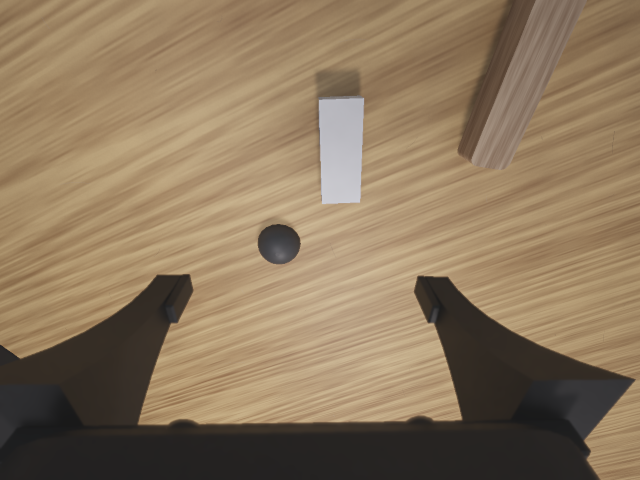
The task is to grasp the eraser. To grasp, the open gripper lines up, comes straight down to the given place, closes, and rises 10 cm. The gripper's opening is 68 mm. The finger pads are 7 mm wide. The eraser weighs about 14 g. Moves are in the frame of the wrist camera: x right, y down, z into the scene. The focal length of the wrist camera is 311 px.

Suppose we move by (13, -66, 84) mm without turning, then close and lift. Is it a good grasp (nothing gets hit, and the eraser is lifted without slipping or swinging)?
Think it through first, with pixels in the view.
Open fingertips: (276, 145) and (394, 148)
Their height above the table: 7 mm
Way in: clear.
The fingers overlap it by 5 mm from their tips.
Width at the pads: 23 mm
Once gripped, the pads press on it head-on.
Weight: about 14 g
Center of mass: (340, 152), 3 mm horizontally from the middle of where it's gripped
The pads can hold that.
Answer: Yes.

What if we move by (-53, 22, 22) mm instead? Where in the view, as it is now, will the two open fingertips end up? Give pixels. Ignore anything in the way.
(75, 332) and (259, 332)

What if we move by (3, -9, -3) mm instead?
(199, 250) and (428, 253)

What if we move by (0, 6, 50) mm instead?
(236, 280) and (382, 281)
